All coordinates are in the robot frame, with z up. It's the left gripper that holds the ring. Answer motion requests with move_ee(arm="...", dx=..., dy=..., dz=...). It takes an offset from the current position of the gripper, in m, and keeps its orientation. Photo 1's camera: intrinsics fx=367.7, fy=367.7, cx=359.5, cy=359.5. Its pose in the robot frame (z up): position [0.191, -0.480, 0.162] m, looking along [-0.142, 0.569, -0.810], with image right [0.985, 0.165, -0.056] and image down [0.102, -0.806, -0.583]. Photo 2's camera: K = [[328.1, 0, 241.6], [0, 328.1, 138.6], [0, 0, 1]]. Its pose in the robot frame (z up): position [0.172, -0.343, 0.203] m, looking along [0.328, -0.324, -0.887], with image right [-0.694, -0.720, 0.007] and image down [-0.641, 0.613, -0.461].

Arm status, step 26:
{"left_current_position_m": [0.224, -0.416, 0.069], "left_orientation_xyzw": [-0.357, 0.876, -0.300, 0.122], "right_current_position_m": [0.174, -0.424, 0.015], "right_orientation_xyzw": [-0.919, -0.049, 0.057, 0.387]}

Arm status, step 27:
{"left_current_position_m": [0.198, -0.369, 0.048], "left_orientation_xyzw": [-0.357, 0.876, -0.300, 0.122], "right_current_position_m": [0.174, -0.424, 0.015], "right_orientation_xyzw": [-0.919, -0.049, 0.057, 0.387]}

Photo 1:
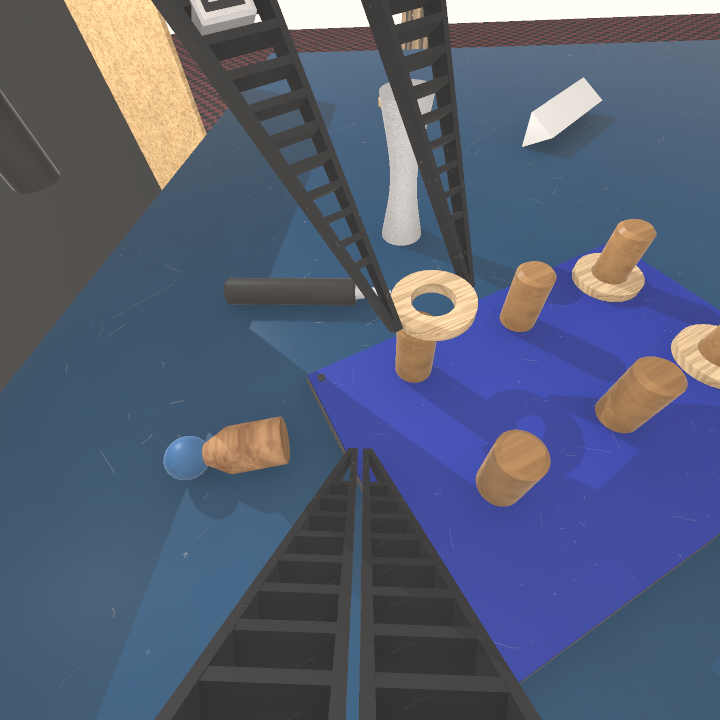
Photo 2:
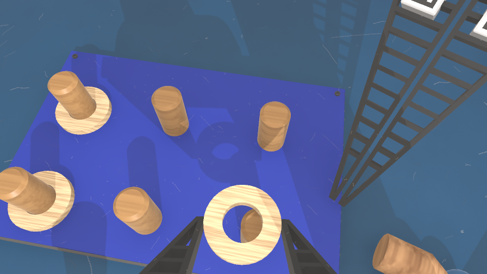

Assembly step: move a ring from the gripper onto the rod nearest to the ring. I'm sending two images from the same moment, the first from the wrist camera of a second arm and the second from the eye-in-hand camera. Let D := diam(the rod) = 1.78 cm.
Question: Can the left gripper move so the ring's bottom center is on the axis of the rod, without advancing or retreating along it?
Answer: move_ee(arm="left", dx=-0.005, dy=-0.006, dz=0.000)

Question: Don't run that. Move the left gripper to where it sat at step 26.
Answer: move_ee(arm="left", dx=0.026, dy=-0.047, dz=0.021)

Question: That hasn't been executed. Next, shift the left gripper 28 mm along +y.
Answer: move_ee(arm="left", dx=0.000, dy=0.028, dz=0.000)
